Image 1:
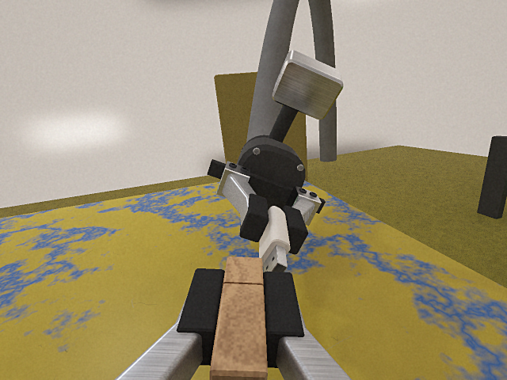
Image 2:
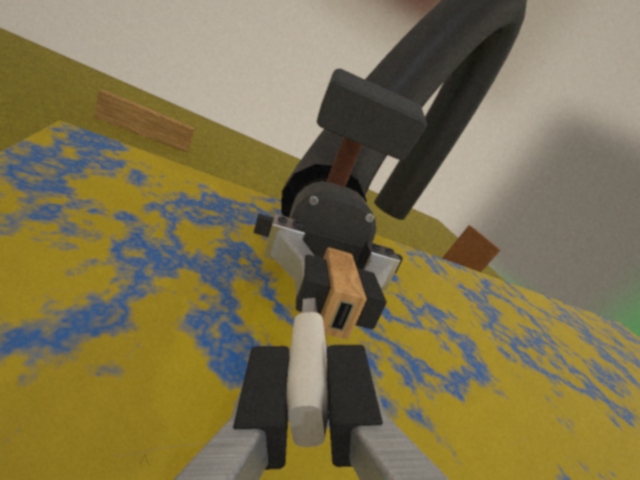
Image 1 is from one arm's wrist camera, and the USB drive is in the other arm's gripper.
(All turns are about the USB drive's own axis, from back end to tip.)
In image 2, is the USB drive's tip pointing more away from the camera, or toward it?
Away
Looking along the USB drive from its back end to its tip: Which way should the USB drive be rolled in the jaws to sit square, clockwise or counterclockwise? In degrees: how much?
6° clockwise
